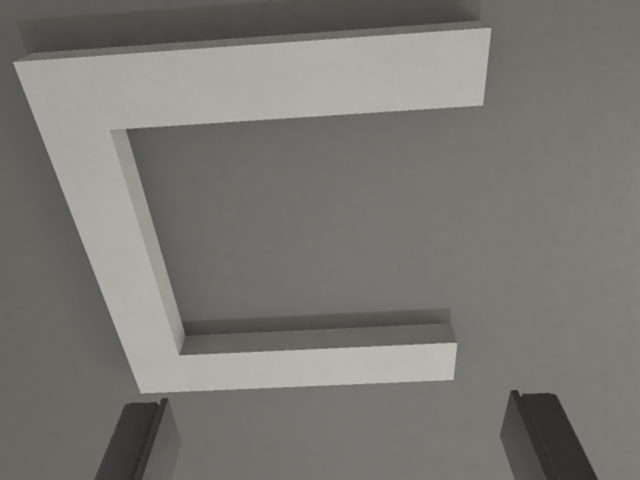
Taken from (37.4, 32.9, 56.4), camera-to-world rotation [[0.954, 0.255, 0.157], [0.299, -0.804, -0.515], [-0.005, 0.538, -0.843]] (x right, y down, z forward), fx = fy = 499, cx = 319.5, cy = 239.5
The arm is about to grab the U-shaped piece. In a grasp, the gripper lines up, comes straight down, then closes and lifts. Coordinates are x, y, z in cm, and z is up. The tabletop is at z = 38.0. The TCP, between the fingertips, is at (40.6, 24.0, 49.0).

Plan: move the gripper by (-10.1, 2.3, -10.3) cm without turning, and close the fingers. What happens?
A finger hits the U-shaped piece on the way in.

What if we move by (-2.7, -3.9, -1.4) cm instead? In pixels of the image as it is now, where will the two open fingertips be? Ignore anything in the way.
(73, 445) and (335, 439)

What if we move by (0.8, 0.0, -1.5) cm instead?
(220, 375) and (512, 368)

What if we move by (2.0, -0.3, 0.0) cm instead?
(257, 443) and (575, 437)

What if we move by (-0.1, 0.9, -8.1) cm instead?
(233, 210) and (443, 204)
